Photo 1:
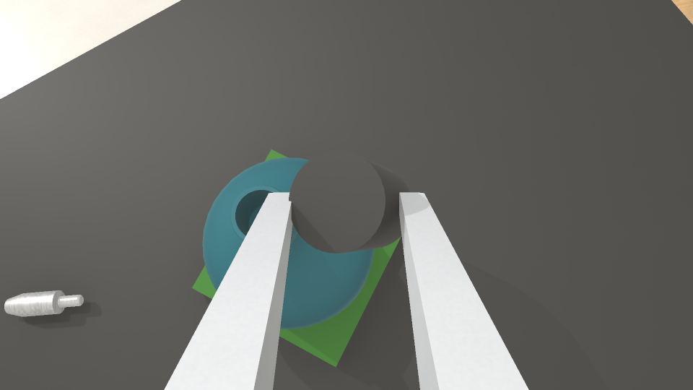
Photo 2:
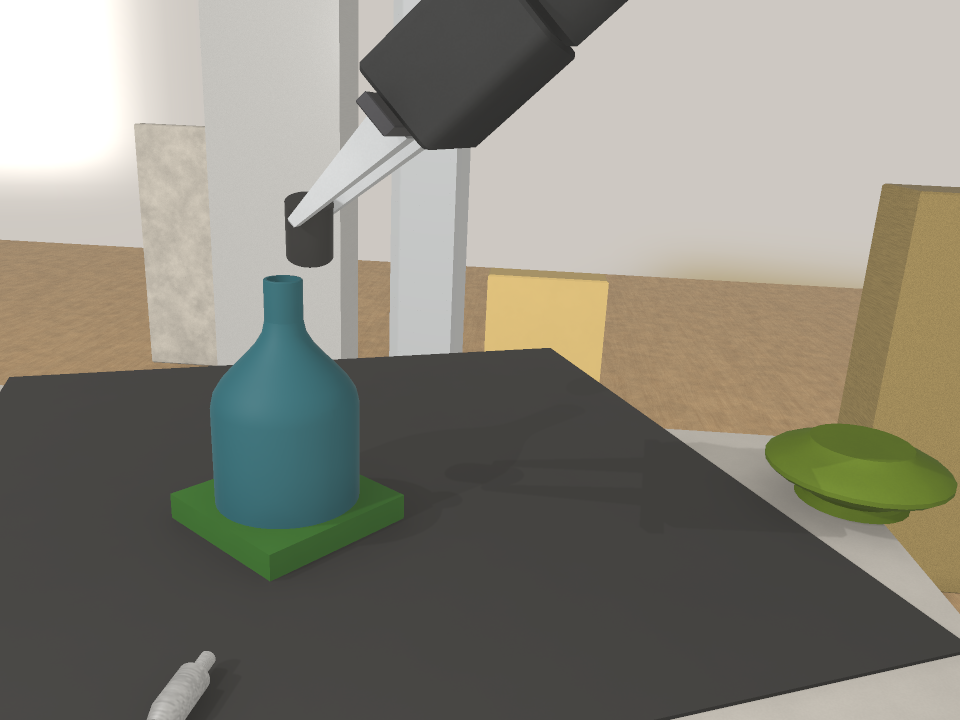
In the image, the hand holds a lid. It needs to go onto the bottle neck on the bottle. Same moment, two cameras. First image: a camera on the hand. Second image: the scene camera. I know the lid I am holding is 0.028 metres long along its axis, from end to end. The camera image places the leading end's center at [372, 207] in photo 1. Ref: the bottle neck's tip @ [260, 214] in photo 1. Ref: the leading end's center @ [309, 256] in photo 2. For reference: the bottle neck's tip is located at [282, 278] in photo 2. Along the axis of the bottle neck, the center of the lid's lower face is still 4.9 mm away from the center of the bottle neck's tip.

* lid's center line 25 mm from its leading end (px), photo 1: [340, 202]
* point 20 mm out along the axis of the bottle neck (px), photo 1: [244, 199]
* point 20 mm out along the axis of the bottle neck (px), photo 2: [281, 233]
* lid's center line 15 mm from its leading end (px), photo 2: [309, 227]
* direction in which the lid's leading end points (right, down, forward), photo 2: [-0.11, 0.80, 0.59]
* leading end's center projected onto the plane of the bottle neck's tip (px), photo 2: [310, 266]
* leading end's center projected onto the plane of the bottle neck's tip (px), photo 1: [371, 210]

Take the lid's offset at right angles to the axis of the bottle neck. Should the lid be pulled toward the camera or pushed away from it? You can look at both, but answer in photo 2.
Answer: pulled

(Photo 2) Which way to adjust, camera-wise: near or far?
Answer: Near.

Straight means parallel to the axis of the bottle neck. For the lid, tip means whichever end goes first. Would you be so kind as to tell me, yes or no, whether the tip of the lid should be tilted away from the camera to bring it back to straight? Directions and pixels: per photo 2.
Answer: No

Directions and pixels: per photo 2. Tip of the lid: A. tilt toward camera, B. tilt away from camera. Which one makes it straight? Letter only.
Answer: A

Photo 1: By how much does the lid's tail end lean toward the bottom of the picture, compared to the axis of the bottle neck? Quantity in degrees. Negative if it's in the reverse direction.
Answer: 8

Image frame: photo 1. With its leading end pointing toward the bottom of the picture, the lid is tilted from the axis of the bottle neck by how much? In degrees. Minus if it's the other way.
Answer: -8

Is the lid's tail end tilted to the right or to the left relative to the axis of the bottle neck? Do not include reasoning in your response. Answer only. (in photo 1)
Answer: left
